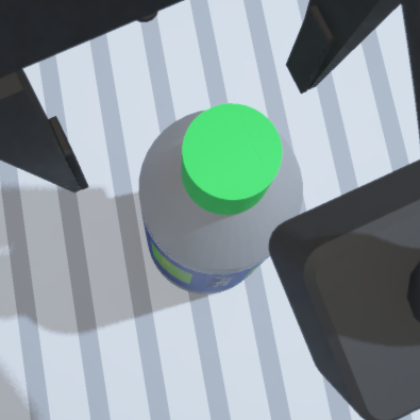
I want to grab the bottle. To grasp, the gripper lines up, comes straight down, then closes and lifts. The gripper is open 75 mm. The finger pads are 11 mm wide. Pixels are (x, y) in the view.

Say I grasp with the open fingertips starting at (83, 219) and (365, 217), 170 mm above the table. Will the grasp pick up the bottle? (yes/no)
no
